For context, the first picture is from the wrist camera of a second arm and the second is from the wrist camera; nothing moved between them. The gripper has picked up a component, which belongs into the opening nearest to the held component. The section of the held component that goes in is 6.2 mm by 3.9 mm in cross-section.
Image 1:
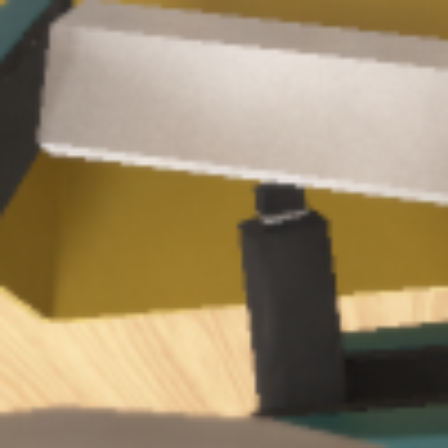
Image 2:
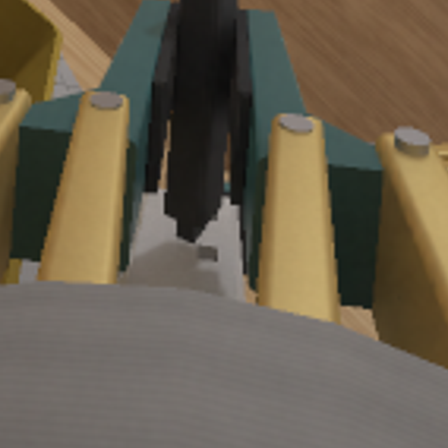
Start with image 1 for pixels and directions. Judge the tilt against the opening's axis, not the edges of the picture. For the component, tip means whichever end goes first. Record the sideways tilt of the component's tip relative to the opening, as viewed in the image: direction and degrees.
Left, 12°

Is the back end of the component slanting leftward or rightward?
It slants rightward.

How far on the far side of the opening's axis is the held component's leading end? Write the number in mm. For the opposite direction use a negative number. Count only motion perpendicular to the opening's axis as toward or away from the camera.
3.5

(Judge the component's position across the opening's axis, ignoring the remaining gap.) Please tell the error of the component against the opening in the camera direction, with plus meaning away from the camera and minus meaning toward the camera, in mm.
+3.5 mm

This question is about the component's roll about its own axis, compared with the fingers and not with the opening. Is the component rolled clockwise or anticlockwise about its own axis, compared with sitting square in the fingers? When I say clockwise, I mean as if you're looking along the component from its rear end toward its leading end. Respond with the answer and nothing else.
clockwise

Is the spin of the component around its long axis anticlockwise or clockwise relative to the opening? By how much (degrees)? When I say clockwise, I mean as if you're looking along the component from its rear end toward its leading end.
clockwise, 23°

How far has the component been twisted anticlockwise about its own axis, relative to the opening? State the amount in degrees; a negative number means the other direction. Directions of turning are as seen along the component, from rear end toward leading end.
-23
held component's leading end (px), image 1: [278, 184]
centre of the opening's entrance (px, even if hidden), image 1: [284, 170]
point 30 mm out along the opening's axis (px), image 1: [264, 406]
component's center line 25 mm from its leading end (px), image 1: [300, 376]
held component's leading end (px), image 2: [191, 232]
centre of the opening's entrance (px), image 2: [207, 253]
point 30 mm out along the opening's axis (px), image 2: [220, 93]
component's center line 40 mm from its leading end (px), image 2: [206, 35]
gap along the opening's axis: 3.0 mm
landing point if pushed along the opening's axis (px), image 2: [189, 248]
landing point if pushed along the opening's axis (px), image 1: [280, 162]
